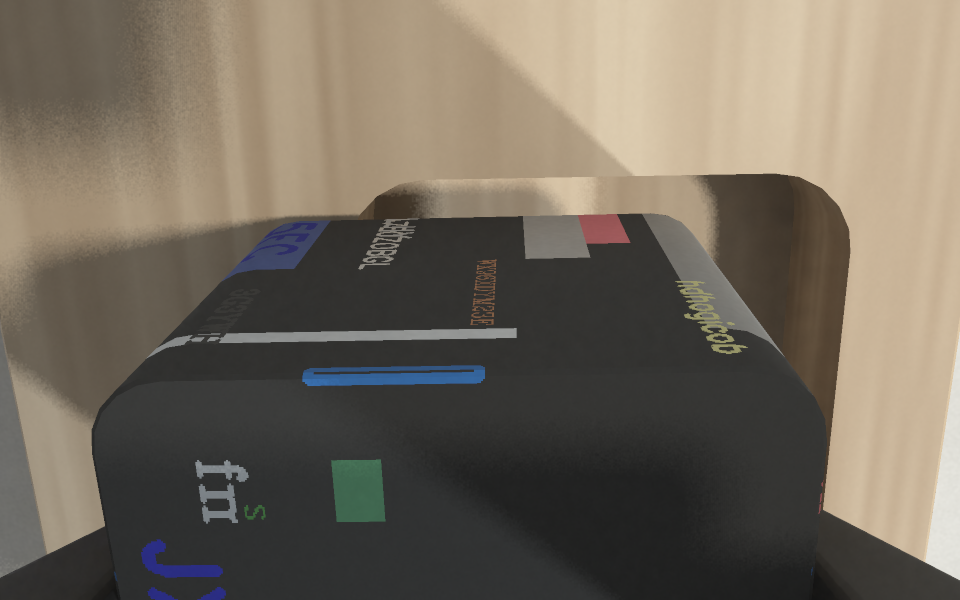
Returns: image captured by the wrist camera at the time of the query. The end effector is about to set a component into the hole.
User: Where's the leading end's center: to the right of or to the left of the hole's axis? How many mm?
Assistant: left, 14.0 mm
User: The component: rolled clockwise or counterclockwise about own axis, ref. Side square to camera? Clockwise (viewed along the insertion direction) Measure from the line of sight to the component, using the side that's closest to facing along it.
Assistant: counterclockwise
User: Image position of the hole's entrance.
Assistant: (594, 410)
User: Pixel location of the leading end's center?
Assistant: (480, 422)
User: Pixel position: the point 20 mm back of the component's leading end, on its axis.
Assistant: (475, 509)
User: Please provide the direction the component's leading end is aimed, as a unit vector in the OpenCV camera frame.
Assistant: [0.03, -0.32, 0.95]
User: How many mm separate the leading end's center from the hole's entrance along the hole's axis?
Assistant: 3.4 mm
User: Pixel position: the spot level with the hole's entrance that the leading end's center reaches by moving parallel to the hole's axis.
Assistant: (481, 410)
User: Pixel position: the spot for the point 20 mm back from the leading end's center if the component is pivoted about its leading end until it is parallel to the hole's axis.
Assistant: (475, 509)
